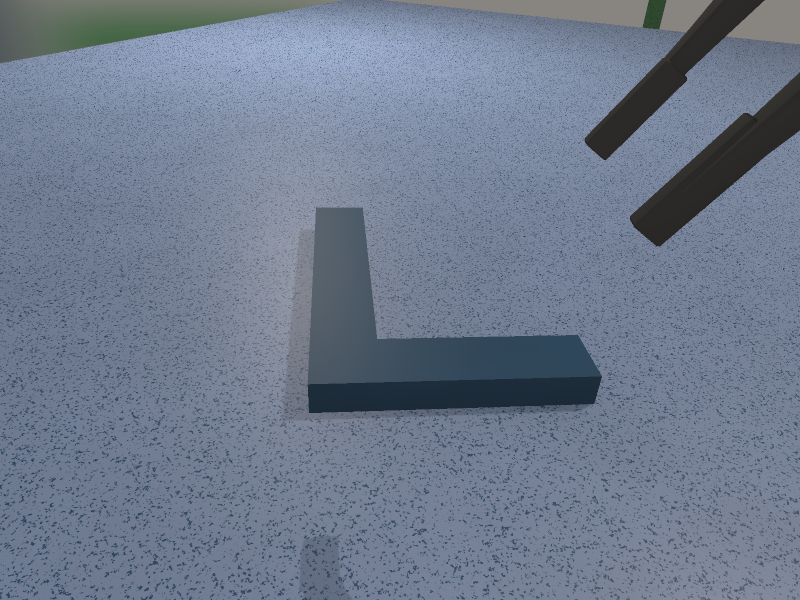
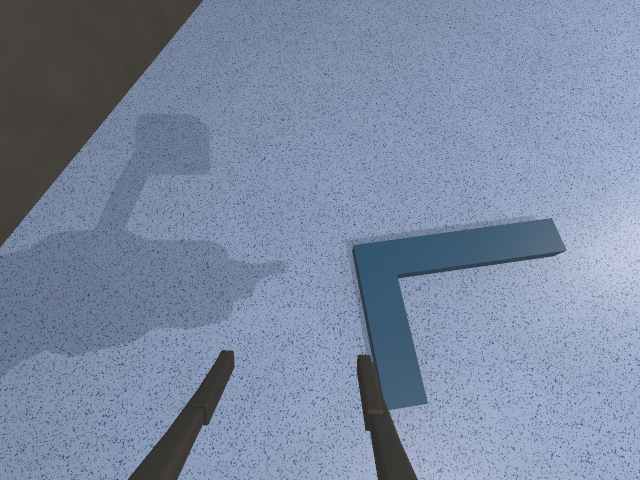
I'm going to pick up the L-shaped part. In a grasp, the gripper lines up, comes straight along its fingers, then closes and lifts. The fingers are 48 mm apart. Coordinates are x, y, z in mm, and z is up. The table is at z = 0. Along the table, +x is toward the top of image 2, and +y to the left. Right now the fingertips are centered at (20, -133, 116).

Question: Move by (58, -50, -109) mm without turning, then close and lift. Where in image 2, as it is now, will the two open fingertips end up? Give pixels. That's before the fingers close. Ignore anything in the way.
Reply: (341, 280) and (402, 282)

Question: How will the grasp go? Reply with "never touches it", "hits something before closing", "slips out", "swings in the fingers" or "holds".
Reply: holds
